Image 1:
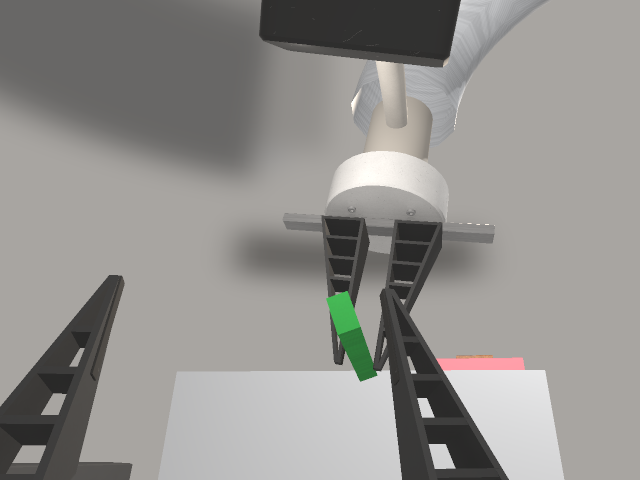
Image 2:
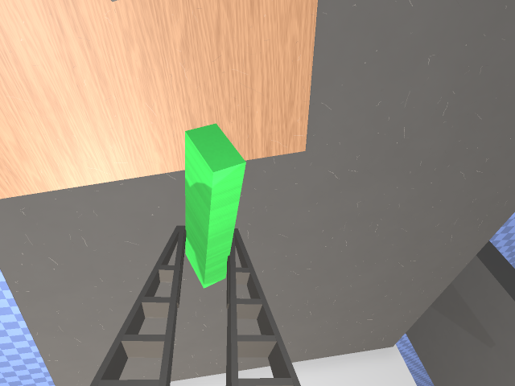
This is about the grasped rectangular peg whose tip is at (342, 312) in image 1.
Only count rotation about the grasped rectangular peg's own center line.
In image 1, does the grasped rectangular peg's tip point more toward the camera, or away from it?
Toward
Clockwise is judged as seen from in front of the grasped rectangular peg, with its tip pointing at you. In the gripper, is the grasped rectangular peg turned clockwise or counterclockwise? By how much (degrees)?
29° counterclockwise
